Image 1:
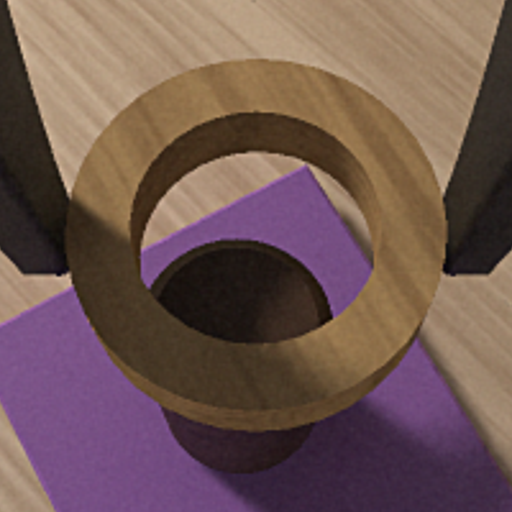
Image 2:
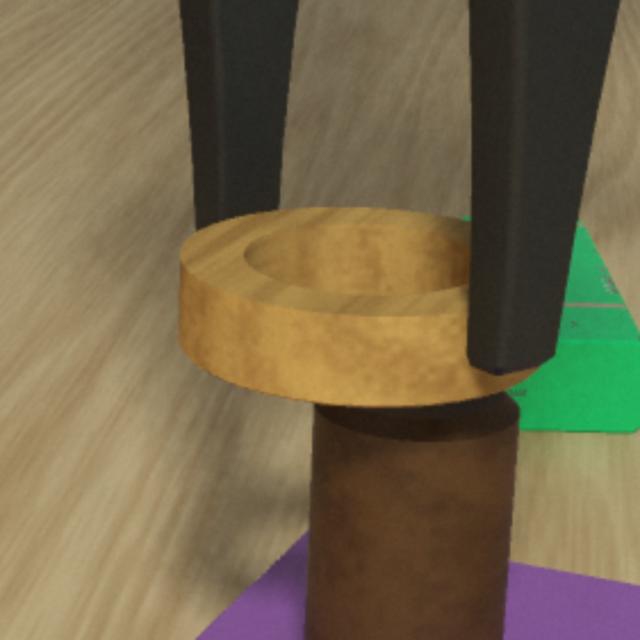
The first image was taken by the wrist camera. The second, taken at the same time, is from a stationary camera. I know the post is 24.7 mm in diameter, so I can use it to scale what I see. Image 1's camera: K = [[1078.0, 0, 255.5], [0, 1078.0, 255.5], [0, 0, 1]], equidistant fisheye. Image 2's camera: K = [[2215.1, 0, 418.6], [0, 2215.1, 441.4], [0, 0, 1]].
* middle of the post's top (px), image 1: x=235, y=325
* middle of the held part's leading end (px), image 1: x=256, y=256
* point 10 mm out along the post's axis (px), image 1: x=233, y=300
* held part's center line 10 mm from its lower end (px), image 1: x=255, y=224
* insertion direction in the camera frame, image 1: [0.01, 0.35, 0.94]
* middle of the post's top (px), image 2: x=418, y=389
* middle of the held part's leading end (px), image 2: x=362, y=343
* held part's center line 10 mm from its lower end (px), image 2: x=366, y=261
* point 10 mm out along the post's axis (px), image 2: x=422, y=308
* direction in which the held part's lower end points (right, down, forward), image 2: [-0.05, 0.93, 0.37]
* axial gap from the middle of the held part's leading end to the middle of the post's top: 6 mm
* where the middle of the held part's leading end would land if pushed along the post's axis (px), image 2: x=360, y=393
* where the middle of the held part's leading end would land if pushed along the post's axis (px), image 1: x=257, y=274
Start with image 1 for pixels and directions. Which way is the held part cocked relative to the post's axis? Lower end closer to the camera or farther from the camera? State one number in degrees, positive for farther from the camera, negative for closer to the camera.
-1
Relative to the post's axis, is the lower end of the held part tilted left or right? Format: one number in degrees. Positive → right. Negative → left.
0
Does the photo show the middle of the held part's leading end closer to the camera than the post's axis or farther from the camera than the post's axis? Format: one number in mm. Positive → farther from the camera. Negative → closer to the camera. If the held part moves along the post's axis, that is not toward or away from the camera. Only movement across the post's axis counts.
7
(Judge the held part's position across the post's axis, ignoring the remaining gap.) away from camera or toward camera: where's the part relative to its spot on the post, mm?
away from camera, 7 mm
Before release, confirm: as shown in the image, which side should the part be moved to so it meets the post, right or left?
Left
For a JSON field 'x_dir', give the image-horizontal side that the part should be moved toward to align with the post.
left
